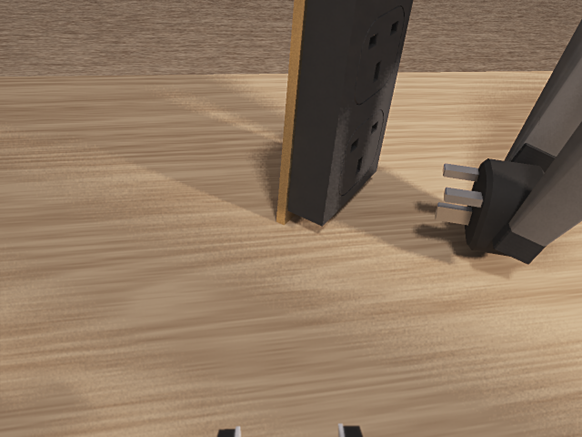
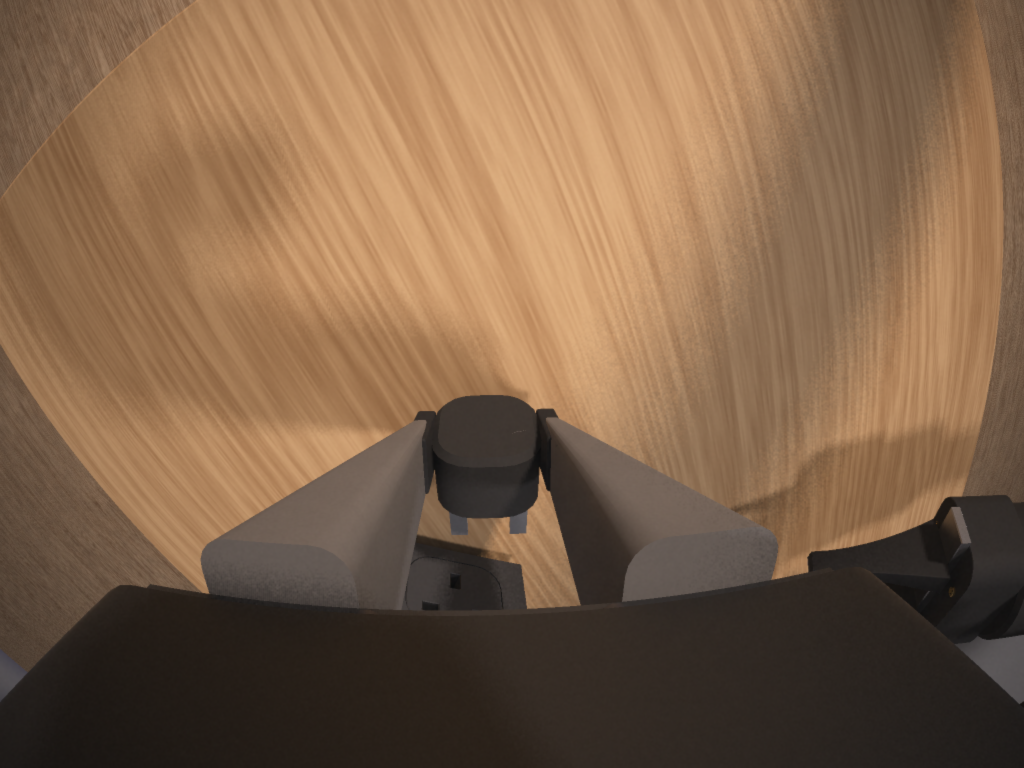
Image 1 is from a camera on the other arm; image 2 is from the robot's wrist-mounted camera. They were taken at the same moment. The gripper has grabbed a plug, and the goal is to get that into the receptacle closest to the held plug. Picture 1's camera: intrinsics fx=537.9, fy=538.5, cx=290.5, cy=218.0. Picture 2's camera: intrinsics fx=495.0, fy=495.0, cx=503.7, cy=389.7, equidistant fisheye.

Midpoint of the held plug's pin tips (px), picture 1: (439, 198)
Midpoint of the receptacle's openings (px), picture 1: (361, 152)
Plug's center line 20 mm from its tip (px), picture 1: (482, 204)
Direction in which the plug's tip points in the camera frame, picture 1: [-0.98, -0.16, 0.13]
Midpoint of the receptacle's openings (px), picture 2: (455, 593)
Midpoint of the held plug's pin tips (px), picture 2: (488, 514)
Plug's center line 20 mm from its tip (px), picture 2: (487, 476)
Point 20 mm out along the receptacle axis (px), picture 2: (469, 566)
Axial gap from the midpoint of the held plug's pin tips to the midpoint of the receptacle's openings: 0.0435 m
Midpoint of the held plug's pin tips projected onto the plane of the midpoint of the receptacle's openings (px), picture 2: (455, 580)
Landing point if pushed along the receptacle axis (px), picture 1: (359, 166)
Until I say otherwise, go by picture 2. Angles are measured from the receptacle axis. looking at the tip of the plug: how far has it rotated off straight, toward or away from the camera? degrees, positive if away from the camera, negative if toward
+9.5°
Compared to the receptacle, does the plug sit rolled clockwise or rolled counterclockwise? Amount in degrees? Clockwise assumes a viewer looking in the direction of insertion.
1.6° clockwise
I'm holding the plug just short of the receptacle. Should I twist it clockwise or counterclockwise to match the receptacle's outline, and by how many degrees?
Counterclockwise, 1.6 degrees.
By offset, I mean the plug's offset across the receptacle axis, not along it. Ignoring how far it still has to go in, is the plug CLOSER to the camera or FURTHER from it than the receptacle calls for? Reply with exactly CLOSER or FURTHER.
FURTHER
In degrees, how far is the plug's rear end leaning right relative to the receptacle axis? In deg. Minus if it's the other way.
-18.8
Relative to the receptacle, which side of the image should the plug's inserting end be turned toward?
Left
